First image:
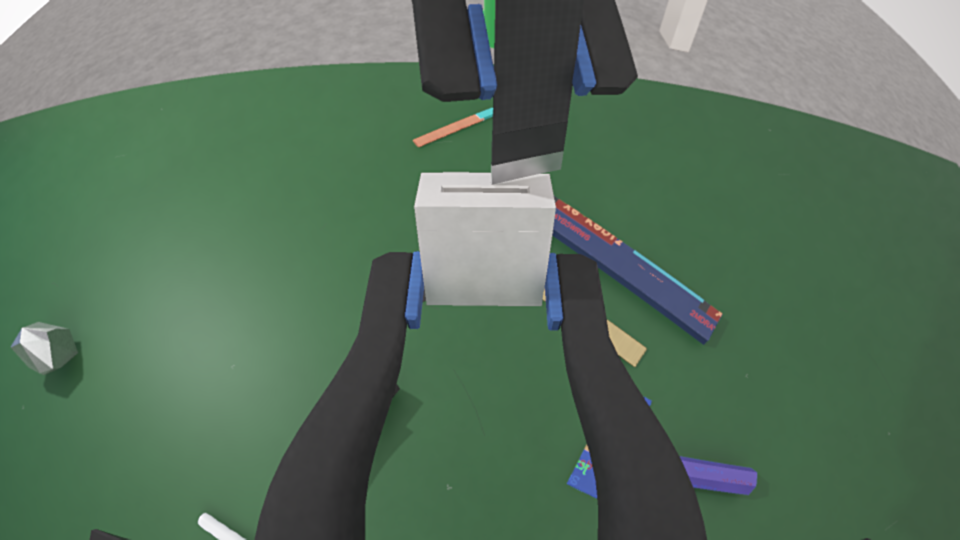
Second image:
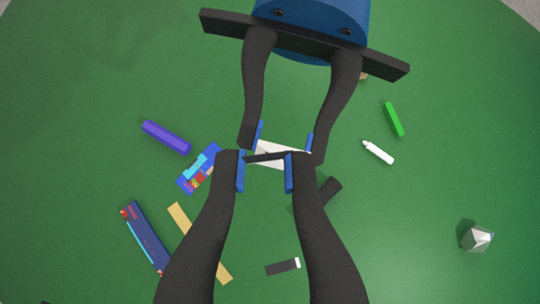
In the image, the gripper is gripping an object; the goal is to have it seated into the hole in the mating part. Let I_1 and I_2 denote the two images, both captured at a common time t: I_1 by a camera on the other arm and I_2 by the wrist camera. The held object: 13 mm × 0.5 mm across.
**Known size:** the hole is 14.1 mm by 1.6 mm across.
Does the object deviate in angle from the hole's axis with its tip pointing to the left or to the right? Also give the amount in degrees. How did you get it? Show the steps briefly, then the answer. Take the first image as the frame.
Tip at (526, 175)
30 mm back along its center line: (540, 6)
If it were straight, that would be at (537, 1)
The difference has a component of 2.2 px to the right
At about 7.36 px/mm, that's 2.2 / 7.36 = 0.3 mm
Its rear end leans asin(0.3 / 30) = 1° that way, so its tip points to the left
Answer: Left, 1°

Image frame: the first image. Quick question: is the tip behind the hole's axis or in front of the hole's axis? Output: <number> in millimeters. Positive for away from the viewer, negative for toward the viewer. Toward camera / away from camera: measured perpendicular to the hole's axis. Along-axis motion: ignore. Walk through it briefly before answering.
Tip at (526, 175), hole at (485, 188)
Gap along the axis ≈ 0.5 mm
Pushed straight in, it lands at (526, 178)
Its miss has a component of 12.7 px away from the viewer
Scale that way ≈ 3.34 px/mm
Offset = 12.7 / 3.34 = 3.8 mm
Answer: 3.8

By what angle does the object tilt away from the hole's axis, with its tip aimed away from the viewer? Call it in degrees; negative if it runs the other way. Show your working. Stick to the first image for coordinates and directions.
If it were straight, the object would be seen about 57° from end-on
It's seen about 51° from end-on
Its rear end leans 57 - 51 = 6° toward the viewer, so its tip points away from the viewer
Answer: 6

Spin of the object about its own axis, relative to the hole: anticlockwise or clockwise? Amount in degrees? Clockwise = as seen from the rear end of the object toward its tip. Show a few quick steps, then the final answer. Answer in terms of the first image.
Across its tip, its midline runs from (491, 183) to (559, 168)
Matched to the hole, that would run from (489, 175) to (563, 177)
So it's rolled about 21° anticlockwise
Answer: Anticlockwise, 21°

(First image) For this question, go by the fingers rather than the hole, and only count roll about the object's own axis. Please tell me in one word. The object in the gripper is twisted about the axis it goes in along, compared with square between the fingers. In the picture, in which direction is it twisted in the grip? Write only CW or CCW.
CCW

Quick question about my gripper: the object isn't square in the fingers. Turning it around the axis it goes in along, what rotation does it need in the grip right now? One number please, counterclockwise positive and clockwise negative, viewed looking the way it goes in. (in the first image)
-9°
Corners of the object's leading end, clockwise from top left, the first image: (491, 183), (559, 167), (560, 169), (492, 184)
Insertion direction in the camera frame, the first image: [0.00, 0.70, 0.71]
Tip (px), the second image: (263, 161)
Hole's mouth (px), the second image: (282, 157)
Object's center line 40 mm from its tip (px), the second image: (267, 153)
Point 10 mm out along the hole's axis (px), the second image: (284, 158)
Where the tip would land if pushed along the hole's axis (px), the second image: (263, 161)

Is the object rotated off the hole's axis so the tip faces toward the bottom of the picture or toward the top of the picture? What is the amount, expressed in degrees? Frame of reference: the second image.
Down, 6°

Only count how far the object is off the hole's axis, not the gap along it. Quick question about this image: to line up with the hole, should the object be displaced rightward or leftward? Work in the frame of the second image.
It should be displaced rightward.
